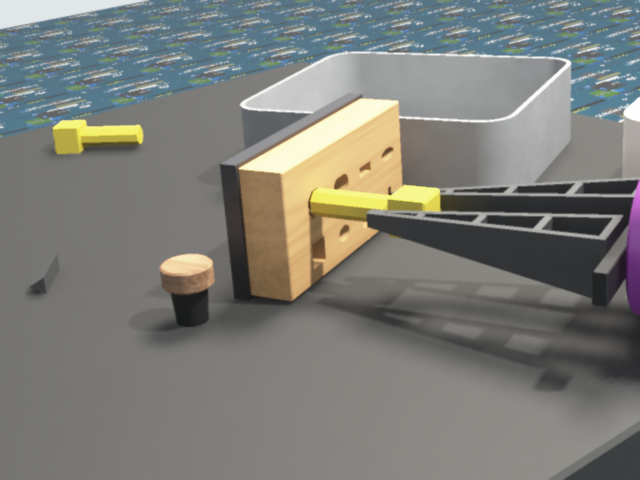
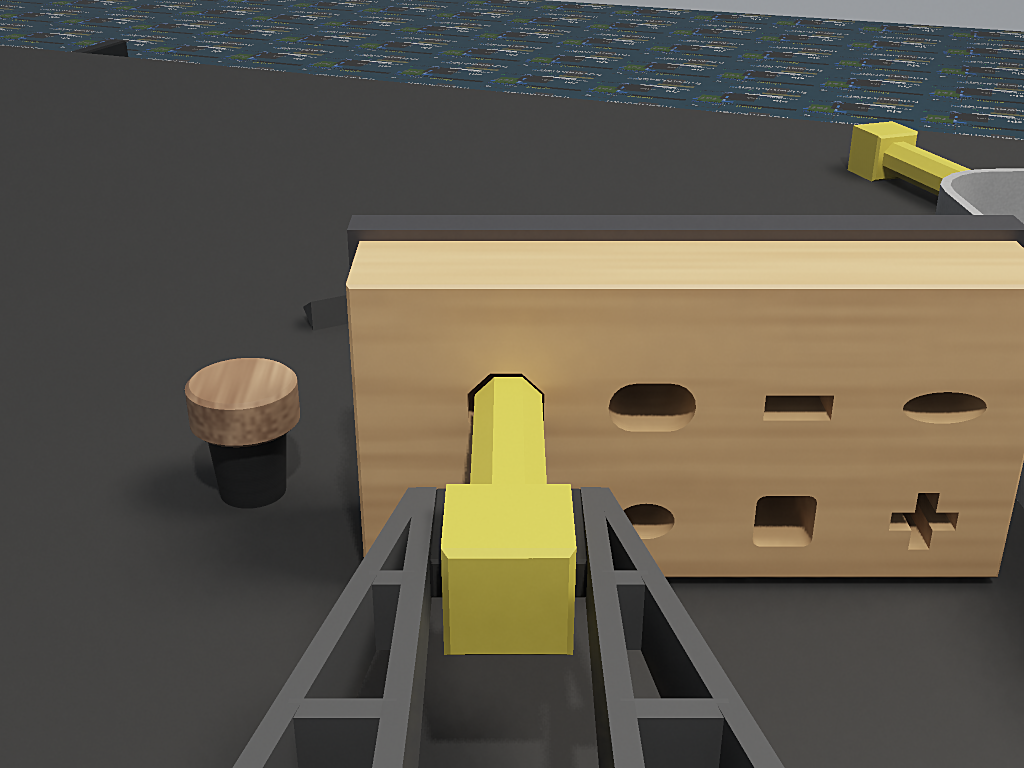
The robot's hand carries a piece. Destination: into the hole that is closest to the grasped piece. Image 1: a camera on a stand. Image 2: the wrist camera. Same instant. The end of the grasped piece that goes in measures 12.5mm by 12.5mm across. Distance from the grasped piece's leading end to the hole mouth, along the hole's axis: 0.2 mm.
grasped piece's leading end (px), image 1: (316, 202)
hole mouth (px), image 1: (315, 203)
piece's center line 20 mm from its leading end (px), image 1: (352, 206)
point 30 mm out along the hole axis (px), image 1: (371, 209)
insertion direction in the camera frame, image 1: [-0.88, -0.11, 0.46]
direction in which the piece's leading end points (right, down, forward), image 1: [-0.88, -0.11, 0.46]
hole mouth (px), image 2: (505, 407)
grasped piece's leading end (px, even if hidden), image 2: (508, 405)
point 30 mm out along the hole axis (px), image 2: (505, 492)
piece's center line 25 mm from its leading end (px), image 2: (508, 474)
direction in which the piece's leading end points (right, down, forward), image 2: [0.00, -0.45, 0.89]
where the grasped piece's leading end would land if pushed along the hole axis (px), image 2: (508, 405)
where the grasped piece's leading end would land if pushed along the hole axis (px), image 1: (315, 202)
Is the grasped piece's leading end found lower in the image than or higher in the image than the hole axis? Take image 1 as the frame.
higher
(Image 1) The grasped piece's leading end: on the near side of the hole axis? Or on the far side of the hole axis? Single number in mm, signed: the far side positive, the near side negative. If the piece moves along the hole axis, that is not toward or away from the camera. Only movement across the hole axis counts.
0.2
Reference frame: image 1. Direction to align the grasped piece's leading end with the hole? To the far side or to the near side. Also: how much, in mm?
near side, 0.2 mm
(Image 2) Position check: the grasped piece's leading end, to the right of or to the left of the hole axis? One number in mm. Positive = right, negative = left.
0.4
